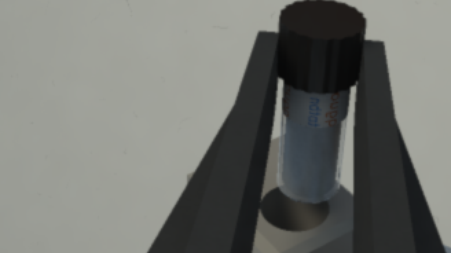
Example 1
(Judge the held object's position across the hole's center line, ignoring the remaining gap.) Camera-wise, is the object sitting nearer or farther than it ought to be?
farther

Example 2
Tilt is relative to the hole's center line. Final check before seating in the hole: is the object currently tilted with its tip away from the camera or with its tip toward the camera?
It is tilted with its tip 2.0° toward the camera.

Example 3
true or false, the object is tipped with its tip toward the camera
true

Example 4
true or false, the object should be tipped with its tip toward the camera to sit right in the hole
false

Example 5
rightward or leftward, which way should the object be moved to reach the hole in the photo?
leftward

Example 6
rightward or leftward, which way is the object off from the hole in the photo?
rightward

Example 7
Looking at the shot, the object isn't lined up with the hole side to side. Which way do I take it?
Left
